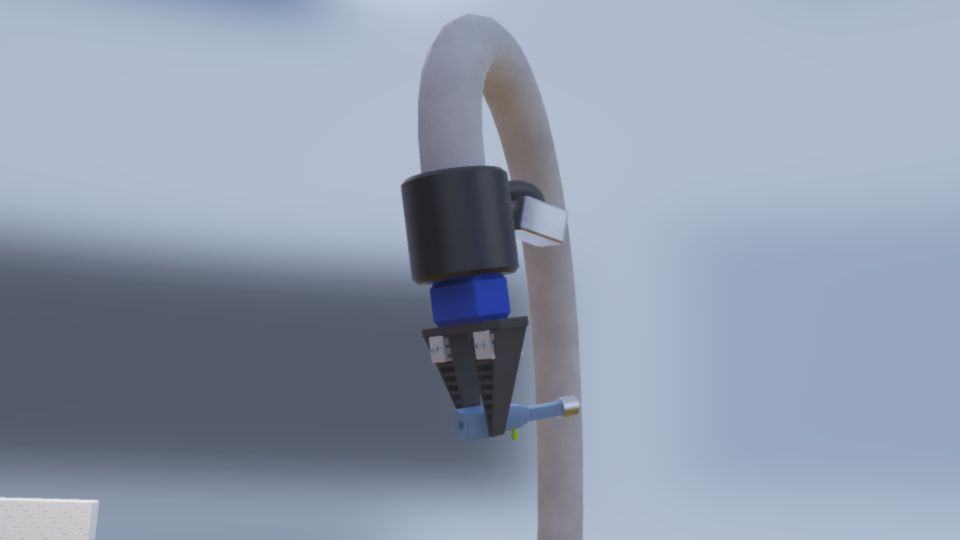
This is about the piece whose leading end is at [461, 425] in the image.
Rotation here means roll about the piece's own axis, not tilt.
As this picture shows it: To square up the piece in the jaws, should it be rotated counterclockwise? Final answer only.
Yes
